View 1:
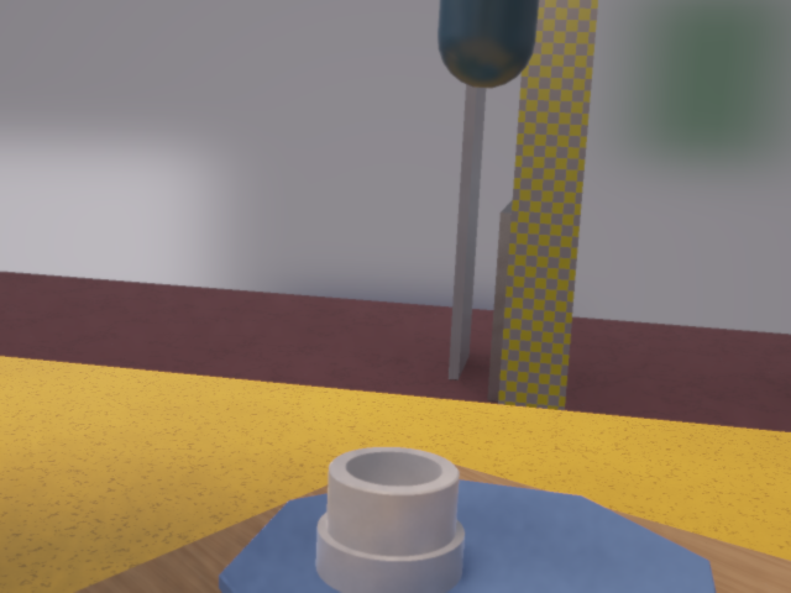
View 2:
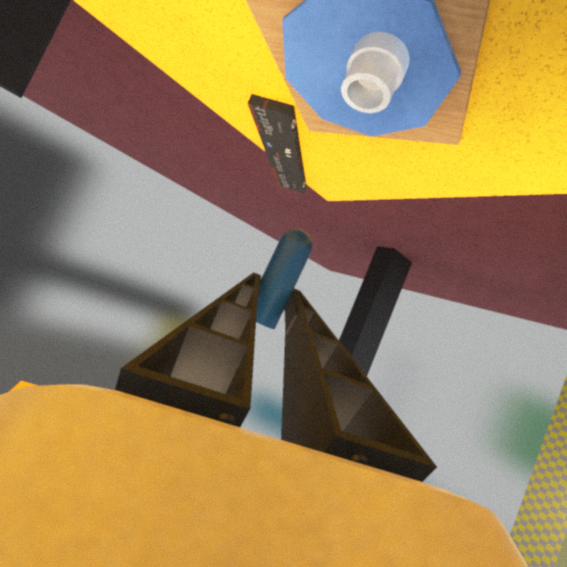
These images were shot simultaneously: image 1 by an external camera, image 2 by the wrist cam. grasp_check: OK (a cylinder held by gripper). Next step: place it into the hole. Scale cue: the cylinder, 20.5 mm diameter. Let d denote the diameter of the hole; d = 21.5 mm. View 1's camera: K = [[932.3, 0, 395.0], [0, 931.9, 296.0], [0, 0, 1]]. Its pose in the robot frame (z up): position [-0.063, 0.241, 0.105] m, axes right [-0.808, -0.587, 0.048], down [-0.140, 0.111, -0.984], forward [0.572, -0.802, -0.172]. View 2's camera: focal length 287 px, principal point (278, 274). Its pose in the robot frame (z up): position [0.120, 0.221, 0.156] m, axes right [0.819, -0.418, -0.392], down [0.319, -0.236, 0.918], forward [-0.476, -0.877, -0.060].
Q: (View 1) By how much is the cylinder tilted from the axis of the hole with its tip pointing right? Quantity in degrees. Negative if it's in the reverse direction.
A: -0.7
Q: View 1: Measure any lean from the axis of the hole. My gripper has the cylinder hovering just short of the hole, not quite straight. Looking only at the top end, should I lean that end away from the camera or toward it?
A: Away from the camera.
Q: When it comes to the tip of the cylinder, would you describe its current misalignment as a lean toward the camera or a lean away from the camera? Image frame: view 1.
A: Away
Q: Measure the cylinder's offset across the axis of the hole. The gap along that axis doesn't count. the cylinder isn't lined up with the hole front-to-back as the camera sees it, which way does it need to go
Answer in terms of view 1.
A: forward, toward the camera
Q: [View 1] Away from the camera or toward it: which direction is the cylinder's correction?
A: Toward the camera.
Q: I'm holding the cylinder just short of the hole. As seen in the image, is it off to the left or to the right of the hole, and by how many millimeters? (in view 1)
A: To the right, 14.3 mm
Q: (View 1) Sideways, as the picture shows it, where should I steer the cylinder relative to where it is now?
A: Further left
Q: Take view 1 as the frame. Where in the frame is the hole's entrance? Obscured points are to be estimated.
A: (394, 468)
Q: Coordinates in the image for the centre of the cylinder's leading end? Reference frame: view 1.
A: (482, 87)
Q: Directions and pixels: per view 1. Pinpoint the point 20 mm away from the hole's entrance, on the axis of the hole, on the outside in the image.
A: (398, 380)
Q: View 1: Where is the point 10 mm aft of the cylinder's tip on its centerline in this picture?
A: (486, 38)
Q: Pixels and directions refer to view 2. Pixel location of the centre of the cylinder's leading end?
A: (302, 231)
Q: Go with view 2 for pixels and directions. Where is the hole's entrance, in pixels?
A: (364, 95)
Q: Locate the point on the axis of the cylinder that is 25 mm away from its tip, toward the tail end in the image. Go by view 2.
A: (284, 268)
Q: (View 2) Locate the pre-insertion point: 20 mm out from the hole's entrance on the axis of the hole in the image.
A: (351, 126)
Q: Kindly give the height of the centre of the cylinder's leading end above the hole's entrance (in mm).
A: 83.0
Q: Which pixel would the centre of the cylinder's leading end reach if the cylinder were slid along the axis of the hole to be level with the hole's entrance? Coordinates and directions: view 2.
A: (354, 110)
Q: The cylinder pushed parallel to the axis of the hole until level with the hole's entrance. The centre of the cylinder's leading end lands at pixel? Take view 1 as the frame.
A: (458, 463)
